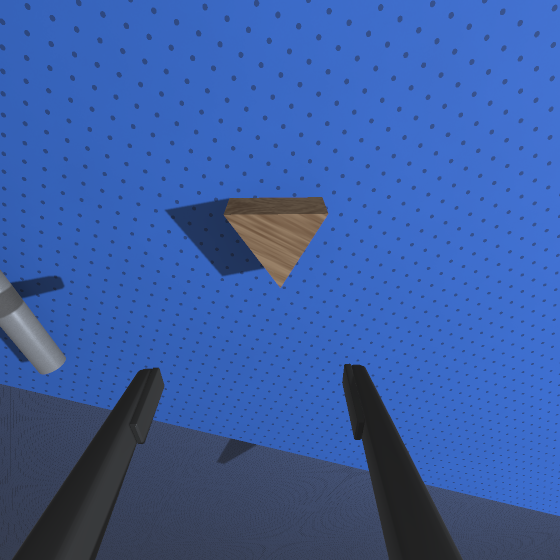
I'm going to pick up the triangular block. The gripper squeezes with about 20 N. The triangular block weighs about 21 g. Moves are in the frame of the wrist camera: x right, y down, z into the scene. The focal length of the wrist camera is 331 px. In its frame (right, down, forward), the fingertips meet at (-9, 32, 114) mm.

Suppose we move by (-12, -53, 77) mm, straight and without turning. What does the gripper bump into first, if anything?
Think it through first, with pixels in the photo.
Path of the gripper's tip: (252, 374) to (242, 244)
Height above the table: 114 mm to 21 mm
After 89 mm, a finger hits the triangular block at (301, 254).
Answer: The triangular block
